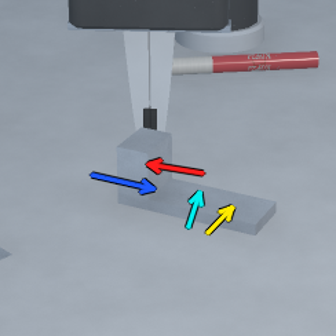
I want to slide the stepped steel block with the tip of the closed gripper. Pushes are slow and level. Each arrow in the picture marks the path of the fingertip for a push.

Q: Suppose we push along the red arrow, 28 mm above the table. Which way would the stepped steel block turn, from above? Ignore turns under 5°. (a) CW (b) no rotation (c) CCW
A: b

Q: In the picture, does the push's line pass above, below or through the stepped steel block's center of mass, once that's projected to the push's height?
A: Through it

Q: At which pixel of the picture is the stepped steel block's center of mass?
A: [171, 183]

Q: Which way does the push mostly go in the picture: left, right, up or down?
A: left
